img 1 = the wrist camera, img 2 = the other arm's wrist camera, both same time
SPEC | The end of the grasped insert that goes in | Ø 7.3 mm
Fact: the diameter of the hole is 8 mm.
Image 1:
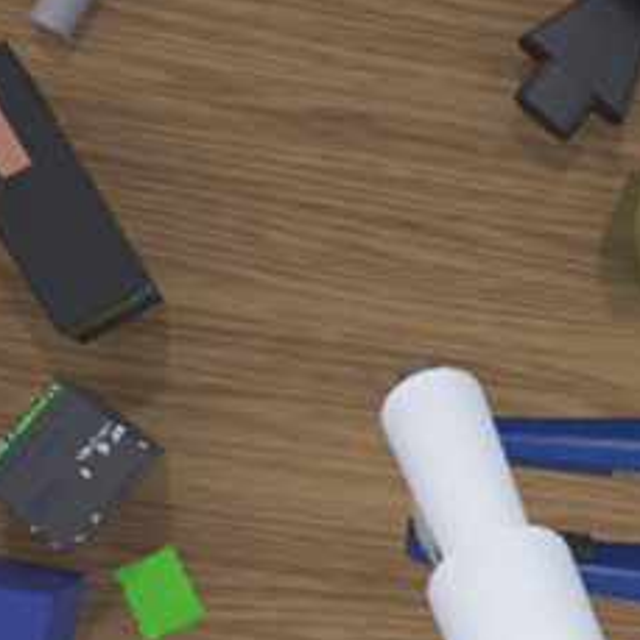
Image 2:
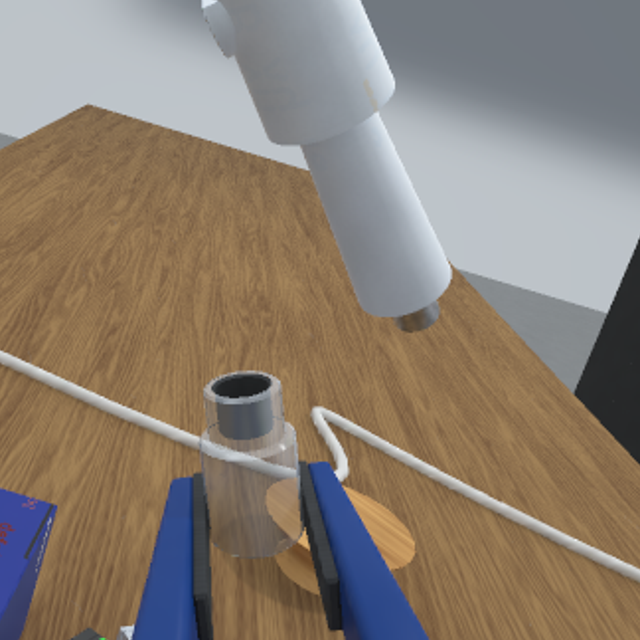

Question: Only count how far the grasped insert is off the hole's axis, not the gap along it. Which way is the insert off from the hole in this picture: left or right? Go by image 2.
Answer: right

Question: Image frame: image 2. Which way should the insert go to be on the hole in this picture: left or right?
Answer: left

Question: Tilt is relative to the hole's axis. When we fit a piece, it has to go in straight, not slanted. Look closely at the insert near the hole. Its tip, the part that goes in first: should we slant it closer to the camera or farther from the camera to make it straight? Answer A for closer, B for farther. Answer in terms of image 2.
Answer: A

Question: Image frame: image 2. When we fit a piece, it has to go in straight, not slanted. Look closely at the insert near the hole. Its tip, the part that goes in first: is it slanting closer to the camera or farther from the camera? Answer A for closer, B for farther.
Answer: B

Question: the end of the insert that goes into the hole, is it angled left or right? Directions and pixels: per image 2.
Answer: right

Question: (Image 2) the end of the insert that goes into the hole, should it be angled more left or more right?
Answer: left

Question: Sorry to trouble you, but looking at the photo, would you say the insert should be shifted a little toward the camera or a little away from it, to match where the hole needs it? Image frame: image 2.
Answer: toward
